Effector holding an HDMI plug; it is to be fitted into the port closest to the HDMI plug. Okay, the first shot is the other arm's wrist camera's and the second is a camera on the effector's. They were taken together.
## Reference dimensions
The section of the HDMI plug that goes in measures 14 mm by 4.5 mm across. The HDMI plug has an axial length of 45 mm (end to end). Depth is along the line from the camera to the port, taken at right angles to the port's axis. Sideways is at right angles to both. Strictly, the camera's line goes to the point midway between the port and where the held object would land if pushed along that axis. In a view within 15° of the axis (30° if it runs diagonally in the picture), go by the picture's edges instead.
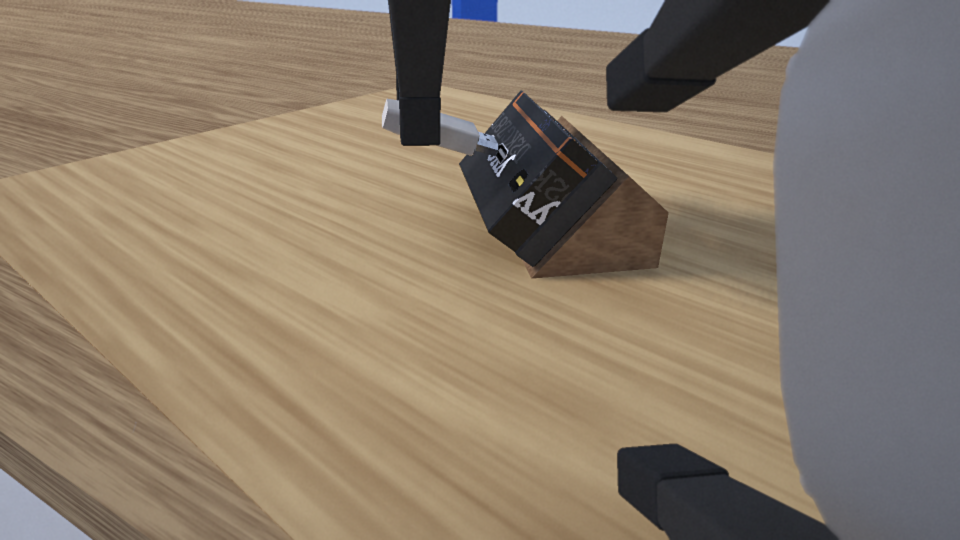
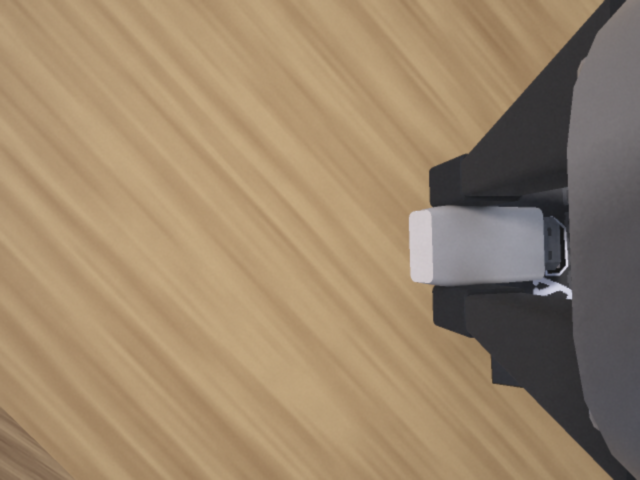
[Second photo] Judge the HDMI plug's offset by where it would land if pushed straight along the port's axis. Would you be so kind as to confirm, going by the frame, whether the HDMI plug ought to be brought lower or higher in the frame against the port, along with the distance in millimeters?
Lower, 1.1 mm

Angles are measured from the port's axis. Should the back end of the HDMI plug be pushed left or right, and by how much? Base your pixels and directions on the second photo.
Right, 22.0°

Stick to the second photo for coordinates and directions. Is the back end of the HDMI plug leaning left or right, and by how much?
Left, 22.0°
